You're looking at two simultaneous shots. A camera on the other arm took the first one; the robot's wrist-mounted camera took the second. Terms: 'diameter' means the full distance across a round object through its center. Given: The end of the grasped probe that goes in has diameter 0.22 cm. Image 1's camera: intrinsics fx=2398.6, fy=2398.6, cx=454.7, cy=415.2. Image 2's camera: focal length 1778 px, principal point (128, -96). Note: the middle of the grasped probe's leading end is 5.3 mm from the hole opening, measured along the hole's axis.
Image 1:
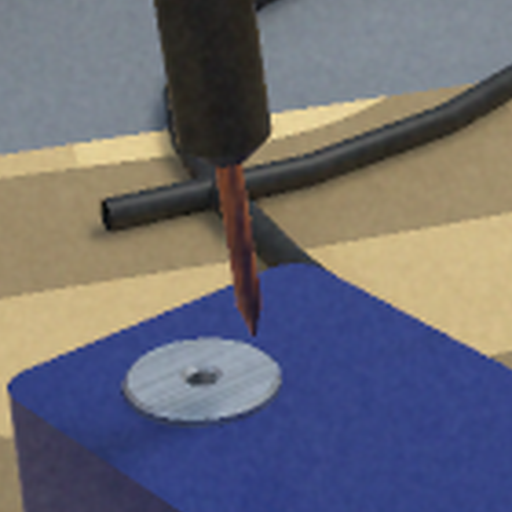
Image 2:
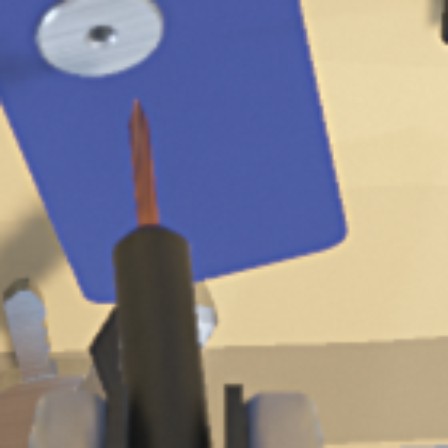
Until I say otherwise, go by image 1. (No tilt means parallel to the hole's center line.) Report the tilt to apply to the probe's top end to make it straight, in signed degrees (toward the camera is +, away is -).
-2°
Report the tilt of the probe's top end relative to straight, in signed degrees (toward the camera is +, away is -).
+2°
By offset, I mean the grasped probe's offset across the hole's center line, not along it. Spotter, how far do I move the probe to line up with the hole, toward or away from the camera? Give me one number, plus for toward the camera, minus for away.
-3 mm
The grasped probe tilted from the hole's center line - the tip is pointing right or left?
right
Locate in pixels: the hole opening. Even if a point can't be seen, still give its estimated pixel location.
(201, 375)
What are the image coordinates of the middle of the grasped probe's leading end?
(254, 336)
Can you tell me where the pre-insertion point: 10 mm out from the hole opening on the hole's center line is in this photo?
(194, 272)
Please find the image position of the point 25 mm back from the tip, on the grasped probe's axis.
(213, 65)
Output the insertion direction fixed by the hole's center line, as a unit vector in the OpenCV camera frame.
[0.01, 0.85, 0.52]
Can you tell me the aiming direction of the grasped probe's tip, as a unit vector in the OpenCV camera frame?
[0.08, 0.83, 0.55]
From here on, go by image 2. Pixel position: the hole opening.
(101, 36)
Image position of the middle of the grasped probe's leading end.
(136, 100)
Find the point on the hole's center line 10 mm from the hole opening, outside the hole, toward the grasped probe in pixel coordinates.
(115, 110)
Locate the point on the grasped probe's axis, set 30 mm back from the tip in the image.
(160, 350)
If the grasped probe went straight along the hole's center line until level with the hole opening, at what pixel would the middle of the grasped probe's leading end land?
(128, 61)
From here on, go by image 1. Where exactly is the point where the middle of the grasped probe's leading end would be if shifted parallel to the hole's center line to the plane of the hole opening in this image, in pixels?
(257, 390)
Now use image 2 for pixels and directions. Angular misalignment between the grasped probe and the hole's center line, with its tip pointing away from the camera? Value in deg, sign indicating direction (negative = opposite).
+1
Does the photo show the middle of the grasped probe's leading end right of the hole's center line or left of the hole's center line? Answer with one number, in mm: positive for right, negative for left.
+2
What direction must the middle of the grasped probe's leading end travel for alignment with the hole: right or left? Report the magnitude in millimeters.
left, 2 mm
